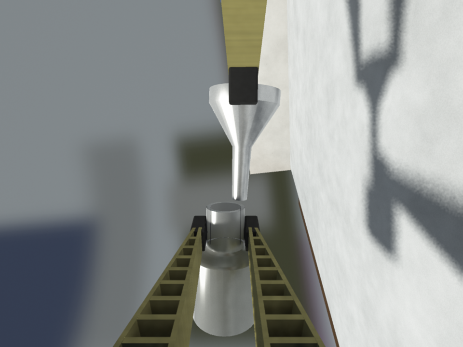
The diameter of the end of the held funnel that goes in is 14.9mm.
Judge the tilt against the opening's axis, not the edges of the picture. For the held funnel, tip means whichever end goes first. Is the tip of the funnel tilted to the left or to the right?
The tip is tilted to the left.
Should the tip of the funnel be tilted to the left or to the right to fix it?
The tip should be tilted to the right.
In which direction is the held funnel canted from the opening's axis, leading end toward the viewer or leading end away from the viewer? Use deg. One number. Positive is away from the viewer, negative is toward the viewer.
1
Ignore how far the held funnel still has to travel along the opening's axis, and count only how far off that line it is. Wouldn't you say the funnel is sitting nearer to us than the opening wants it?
No
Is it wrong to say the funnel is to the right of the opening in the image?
No
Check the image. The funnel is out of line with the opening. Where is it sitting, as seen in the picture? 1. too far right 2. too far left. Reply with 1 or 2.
1
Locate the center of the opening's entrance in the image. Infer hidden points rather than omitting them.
[225, 206]
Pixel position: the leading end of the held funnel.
[239, 198]
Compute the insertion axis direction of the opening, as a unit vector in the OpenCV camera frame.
[-0.01, 0.99, 0.14]
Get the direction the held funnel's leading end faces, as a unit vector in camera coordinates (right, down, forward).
[-0.04, 0.99, 0.16]
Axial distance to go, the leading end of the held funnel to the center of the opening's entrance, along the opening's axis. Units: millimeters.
3.4 mm
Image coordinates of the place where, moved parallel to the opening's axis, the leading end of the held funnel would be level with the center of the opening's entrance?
[239, 202]
